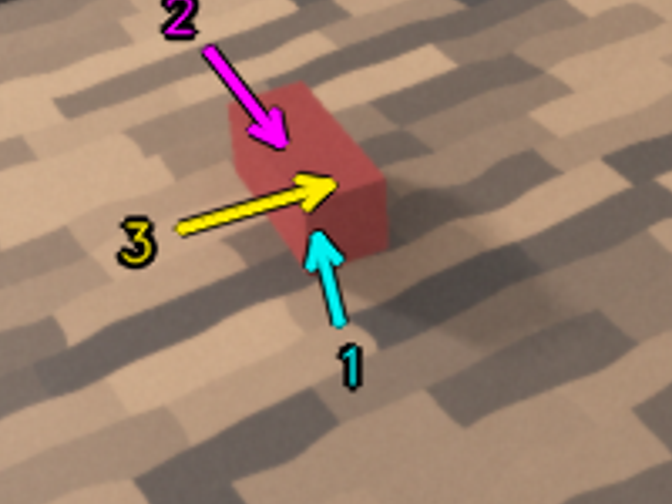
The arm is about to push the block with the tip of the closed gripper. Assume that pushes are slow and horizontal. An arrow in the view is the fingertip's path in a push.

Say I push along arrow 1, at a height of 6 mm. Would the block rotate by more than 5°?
No
